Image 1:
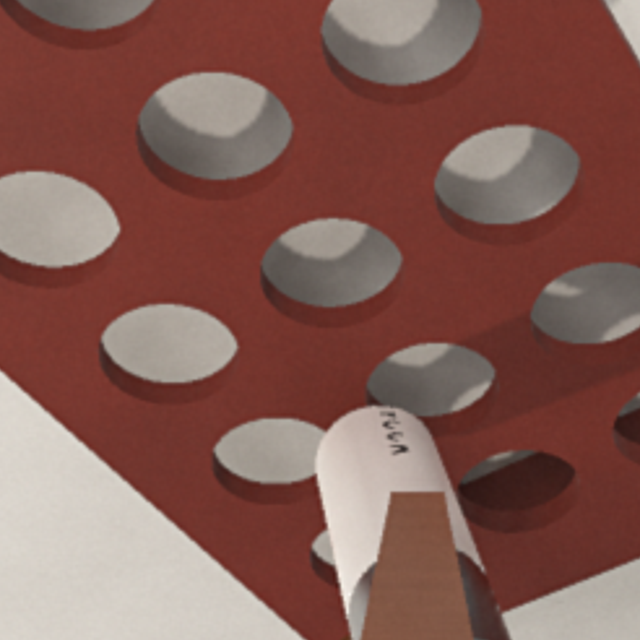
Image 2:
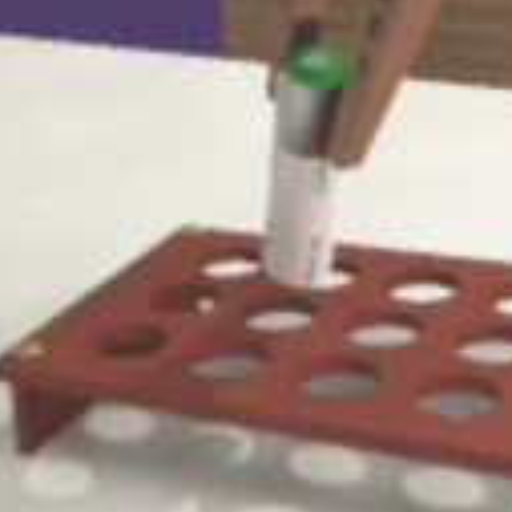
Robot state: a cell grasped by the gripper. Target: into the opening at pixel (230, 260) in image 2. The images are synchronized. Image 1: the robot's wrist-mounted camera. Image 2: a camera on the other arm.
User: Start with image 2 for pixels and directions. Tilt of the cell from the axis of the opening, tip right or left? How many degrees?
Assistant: Left, 7 degrees

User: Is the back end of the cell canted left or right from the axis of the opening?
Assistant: Right

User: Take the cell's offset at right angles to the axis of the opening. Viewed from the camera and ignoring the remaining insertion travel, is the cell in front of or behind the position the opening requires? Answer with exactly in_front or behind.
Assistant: in_front

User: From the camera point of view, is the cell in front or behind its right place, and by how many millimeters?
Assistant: In front, 23.7 mm

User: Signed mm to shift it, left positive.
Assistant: 14.1 mm

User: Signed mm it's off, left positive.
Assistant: -14.1 mm

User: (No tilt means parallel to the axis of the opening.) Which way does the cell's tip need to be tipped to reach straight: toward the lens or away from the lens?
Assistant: Toward the lens, by 22°.

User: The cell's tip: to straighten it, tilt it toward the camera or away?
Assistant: Toward, by 22°.
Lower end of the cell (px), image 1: (375, 460)
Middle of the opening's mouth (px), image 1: (370, 555)
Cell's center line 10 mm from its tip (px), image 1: (387, 499)
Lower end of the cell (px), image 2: (296, 263)
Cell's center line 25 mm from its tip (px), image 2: (305, 168)
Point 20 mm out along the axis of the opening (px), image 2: (223, 174)
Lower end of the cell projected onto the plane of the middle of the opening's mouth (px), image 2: (298, 297)
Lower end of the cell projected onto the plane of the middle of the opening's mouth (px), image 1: (372, 413)
